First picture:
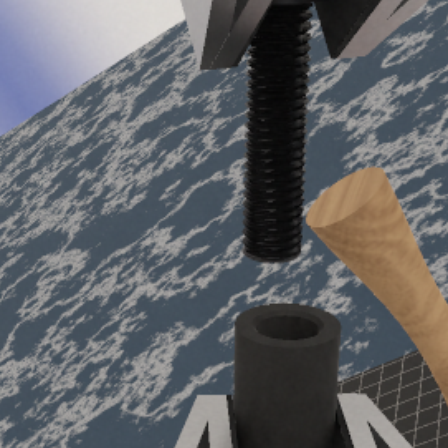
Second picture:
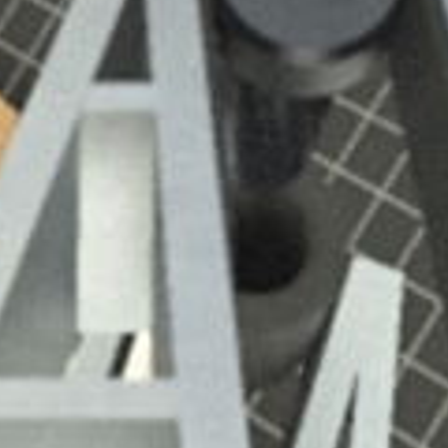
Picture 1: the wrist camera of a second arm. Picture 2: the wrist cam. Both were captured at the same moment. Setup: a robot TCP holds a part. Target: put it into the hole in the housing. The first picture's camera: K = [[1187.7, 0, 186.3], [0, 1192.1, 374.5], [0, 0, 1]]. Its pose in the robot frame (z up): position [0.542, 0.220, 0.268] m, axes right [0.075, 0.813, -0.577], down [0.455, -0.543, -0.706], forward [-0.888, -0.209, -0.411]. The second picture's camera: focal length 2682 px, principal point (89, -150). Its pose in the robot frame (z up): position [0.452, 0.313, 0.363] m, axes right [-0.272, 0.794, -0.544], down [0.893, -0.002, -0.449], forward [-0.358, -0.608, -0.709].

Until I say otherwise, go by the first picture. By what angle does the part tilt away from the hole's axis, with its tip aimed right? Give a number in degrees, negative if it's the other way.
0

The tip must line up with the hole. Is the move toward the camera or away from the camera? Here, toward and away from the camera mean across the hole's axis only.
Toward

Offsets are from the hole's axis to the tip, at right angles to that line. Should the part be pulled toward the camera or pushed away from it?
pulled

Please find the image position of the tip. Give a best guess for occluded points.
(271, 253)

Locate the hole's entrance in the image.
(287, 324)

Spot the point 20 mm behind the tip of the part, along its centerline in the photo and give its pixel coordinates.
(277, 100)

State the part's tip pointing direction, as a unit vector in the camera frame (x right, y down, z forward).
[0.00, 0.89, 0.46]

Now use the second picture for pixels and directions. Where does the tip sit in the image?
(259, 141)

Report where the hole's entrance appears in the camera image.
(257, 238)

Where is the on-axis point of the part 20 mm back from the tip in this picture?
(282, 60)

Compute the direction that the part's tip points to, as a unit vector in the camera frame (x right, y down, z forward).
[-0.02, 0.37, 0.93]

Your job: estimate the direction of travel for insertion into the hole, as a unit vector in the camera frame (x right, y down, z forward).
[-0.02, 0.37, 0.93]

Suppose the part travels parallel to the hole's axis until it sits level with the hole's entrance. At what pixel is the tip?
(251, 170)

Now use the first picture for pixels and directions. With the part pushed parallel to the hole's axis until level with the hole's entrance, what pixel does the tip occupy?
(269, 309)
